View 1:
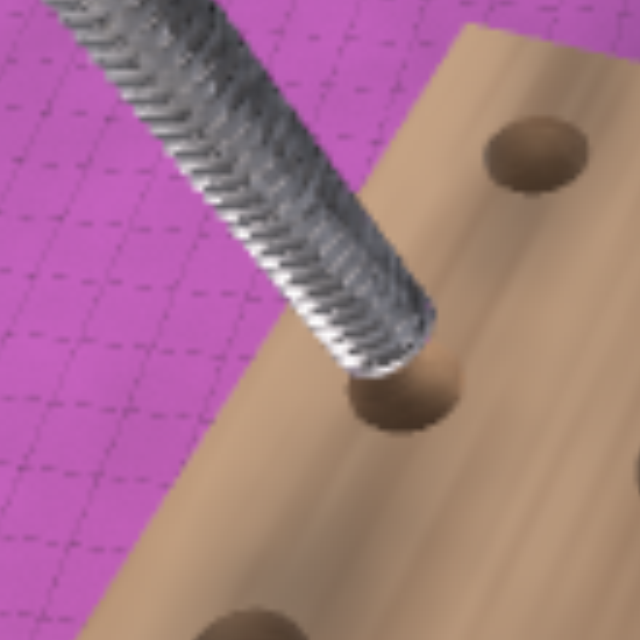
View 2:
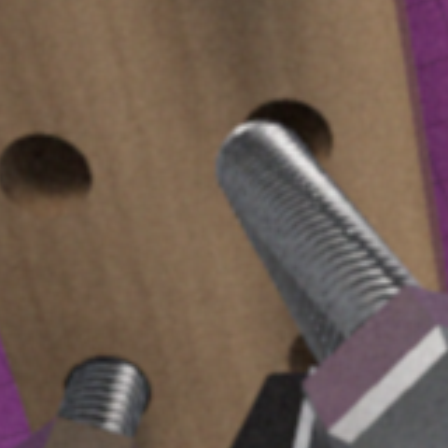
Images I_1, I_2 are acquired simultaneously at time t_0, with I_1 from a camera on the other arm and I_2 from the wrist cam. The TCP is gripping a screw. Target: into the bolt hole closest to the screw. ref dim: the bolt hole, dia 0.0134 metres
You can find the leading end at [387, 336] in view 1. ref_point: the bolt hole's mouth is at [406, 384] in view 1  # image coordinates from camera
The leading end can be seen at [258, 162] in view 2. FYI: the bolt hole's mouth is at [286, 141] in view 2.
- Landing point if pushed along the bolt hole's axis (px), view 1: [407, 413]
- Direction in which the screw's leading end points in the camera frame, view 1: [0.38, 0.56, 0.74]
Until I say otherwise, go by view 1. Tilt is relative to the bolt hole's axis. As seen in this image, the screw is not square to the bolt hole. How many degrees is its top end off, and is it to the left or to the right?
17 degrees, to the left
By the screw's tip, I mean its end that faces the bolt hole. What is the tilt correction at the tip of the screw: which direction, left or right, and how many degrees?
Left, 17°
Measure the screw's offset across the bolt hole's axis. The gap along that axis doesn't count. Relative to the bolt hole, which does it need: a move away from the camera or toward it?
away
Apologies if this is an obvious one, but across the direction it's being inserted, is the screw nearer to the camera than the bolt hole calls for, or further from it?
nearer
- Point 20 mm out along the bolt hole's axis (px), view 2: [274, 206]
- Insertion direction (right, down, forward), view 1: [0.07, 0.56, 0.82]
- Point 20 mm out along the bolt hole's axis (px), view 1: [376, 267]
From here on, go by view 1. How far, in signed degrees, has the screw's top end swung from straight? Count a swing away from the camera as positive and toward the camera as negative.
+8°
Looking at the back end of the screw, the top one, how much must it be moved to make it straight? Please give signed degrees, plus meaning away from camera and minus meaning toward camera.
-8°
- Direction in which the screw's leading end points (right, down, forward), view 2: [-0.37, -0.24, 0.90]
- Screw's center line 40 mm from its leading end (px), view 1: [172, 53]
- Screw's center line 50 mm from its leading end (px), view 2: [368, 320]
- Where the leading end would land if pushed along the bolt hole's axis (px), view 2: [268, 120]
